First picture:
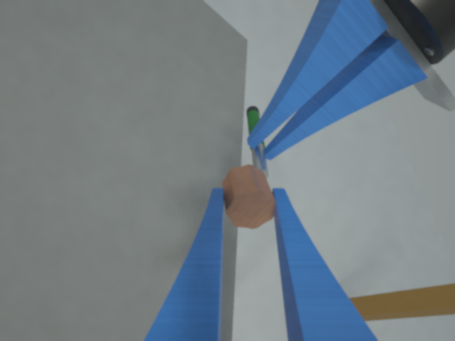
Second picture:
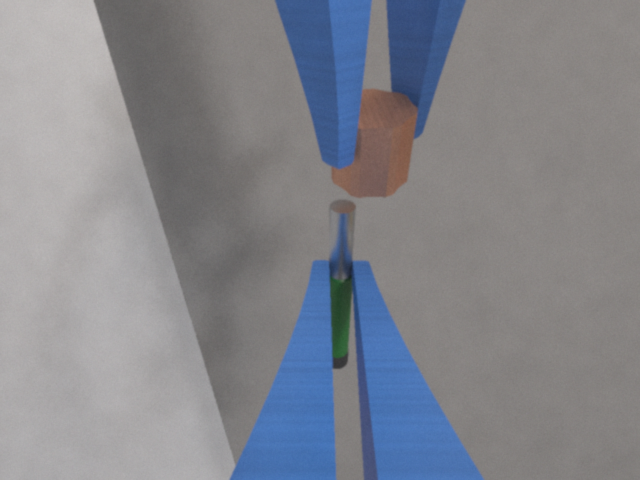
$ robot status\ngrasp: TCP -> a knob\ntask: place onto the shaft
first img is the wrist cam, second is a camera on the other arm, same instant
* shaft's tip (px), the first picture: (261, 175)
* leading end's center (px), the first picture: (244, 182)
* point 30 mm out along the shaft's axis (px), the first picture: (266, 214)
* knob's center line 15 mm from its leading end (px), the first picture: (248, 200)
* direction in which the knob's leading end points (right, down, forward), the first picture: [-0.11, -0.55, 0.83]
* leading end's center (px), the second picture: (369, 175)
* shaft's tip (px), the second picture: (342, 206)
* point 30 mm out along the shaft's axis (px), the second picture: (346, 112)
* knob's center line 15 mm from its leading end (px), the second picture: (371, 133)
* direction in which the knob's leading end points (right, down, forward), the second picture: [0.04, 0.70, 0.71]
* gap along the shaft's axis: 7.9 mm
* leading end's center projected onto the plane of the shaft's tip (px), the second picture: (367, 197)
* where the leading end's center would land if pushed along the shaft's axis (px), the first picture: (243, 173)

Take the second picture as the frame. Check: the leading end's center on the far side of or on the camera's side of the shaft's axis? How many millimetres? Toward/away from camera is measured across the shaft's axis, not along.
6.6 mm to the far side

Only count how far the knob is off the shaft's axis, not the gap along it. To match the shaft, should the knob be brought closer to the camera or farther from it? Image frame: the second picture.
Closer

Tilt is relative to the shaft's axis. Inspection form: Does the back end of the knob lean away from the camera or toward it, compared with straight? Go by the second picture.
The back end leans 8° toward the camera.

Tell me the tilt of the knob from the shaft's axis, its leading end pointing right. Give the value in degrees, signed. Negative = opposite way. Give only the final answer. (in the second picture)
1

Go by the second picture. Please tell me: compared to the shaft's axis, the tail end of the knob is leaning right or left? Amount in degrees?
1° left
